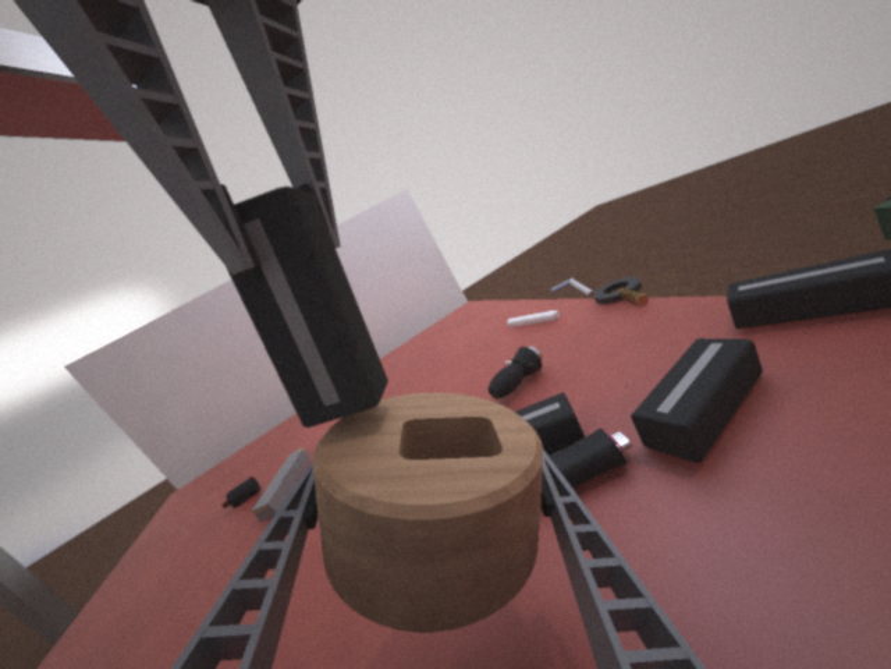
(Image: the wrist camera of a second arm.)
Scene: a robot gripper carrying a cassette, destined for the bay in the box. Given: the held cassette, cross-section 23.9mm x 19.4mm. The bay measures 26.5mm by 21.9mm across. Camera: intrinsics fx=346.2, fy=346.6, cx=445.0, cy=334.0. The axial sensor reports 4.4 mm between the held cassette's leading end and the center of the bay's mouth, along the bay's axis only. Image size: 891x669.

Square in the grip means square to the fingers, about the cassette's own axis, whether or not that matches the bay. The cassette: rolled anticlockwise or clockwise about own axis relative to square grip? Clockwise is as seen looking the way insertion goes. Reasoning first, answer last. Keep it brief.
Across its leading end, its midline runs from [315, 414] to [383, 393]
Square in the fingers, that would run from [324, 405] to [377, 401]
So it's rolled about 26° anticlockwise
Answer: anticlockwise
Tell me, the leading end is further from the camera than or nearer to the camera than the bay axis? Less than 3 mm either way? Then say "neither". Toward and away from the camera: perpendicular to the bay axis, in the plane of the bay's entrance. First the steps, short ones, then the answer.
Leading end at [349, 403], bay at [449, 435]
Gap along the axis ≈ 4.4 mm
Pushed straight in, it lands at [350, 417]
Its miss has a component of 27.0 px further from the camera
Scale that way ≈ 1.62 px/mm
Offset = 27.0 / 1.62 = 16.7 mm
Answer: further
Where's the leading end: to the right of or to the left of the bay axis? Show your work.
Leading end at [349, 403], bay at [449, 435]
Gap along the axis ≈ 4.4 mm
Pushed straight in, it lands at [350, 417]
Its miss has a component of 97.9 px to the left
Scale that way ≈ 3.48 px/mm
Offset = 97.9 / 3.48 = 28.1 mm
Answer: left
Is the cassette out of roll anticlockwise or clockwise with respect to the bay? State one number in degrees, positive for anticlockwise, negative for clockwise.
-4
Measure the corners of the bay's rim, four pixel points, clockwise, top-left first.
[403, 419], [489, 416], [506, 456], [397, 460]
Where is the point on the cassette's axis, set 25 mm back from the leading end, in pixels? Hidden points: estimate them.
[315, 328]
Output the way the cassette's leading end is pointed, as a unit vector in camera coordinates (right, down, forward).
[0.31, 0.92, 0.24]
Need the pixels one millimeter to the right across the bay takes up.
3.6
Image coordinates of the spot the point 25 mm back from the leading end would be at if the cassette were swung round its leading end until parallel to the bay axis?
[342, 323]
